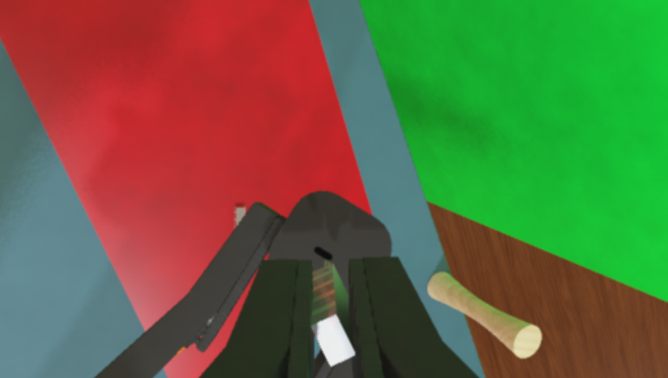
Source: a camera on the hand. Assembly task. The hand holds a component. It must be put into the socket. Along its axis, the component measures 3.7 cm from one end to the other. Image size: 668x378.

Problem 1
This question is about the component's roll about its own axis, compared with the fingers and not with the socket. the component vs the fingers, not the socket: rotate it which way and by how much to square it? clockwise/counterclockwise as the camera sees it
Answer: clockwise, 24°
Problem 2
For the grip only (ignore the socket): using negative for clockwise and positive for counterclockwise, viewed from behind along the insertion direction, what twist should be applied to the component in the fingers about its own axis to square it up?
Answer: -24°
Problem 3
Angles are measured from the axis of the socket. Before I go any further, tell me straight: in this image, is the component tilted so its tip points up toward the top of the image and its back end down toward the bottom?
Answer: Yes
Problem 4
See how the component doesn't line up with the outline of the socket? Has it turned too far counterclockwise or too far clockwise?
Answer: clockwise
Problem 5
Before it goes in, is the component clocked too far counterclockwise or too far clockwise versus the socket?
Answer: clockwise
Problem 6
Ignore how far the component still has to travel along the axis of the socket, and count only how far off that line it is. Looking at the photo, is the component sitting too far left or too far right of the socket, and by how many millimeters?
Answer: Too far right, 1 mm
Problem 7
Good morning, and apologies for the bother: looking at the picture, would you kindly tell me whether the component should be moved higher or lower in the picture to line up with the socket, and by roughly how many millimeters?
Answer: Higher, by 2 mm
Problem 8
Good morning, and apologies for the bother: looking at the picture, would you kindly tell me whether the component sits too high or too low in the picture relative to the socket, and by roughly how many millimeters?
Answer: Too low, by 2 mm
